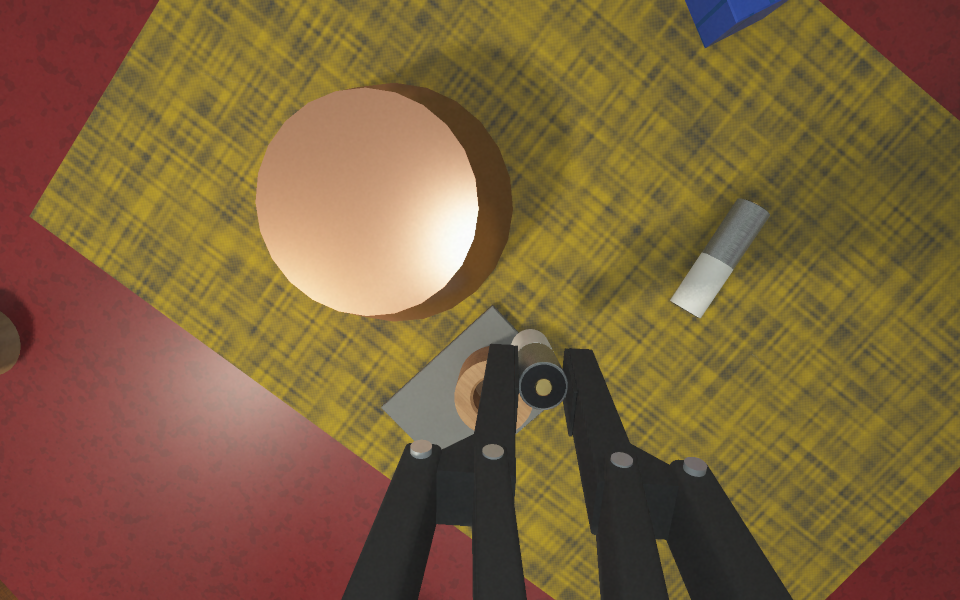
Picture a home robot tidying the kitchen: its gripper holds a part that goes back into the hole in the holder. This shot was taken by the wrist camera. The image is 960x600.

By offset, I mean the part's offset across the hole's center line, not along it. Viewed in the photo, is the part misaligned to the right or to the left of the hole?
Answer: Right

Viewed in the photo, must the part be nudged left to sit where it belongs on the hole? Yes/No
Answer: Yes

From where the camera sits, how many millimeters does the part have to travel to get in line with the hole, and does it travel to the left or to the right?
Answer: 14.9 mm, to the left

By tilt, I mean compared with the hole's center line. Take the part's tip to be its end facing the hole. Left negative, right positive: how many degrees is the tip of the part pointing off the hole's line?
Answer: -1.7°

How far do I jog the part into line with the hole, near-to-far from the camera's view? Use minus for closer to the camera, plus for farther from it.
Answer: +22.9 mm
